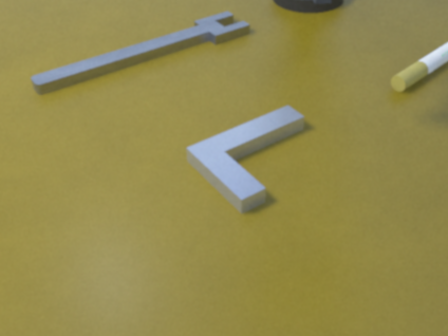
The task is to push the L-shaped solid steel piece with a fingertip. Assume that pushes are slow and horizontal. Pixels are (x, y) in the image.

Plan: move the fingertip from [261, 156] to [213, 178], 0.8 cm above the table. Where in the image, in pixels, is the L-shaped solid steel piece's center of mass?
[242, 152]

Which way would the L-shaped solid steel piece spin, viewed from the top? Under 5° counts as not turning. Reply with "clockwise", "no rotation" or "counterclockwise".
clockwise
